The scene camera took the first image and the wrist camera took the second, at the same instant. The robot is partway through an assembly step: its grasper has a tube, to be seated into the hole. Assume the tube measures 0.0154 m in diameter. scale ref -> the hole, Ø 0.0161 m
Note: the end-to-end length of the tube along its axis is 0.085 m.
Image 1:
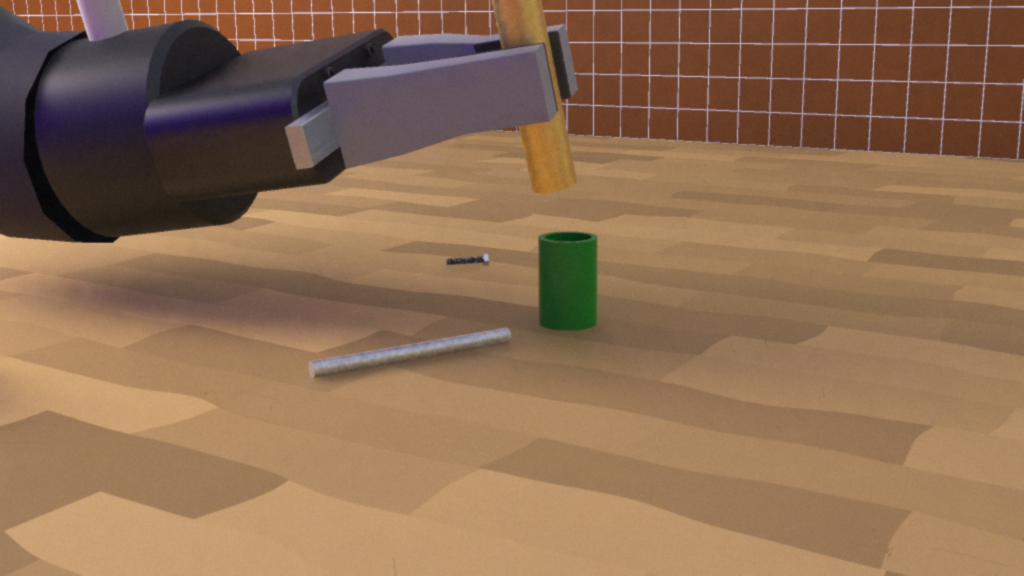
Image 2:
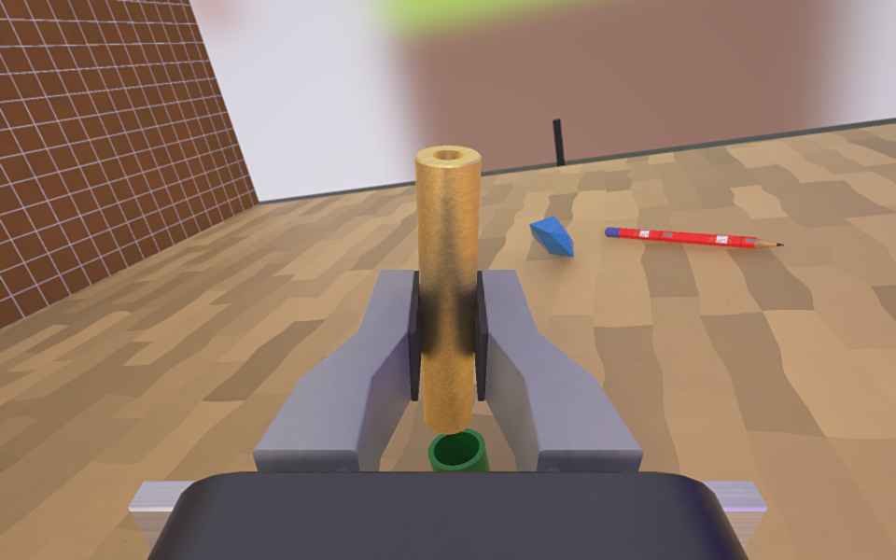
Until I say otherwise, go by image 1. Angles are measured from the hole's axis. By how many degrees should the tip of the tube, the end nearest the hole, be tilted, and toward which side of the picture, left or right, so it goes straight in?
11° to the left
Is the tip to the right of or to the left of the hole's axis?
left
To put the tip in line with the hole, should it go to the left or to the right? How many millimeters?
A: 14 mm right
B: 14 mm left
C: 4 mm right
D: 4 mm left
C
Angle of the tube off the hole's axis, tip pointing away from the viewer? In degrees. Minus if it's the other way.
8
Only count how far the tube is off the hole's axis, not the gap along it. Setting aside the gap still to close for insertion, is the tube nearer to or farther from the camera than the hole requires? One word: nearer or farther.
farther
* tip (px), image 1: (554,185)
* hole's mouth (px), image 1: (567,236)
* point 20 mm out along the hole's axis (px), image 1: (567,178)
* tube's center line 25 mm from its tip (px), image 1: (539,113)
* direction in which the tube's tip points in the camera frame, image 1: [0.21, 0.91, 0.36]
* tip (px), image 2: (448,415)
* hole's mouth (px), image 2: (456,448)
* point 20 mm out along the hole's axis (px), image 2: (445,400)
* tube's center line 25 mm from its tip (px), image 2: (448,355)
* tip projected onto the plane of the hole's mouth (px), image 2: (457,457)
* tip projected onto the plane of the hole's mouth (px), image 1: (554,236)
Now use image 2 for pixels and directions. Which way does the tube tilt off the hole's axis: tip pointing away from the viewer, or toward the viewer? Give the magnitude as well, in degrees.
10° away
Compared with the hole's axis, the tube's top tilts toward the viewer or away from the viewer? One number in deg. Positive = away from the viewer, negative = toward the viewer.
-10
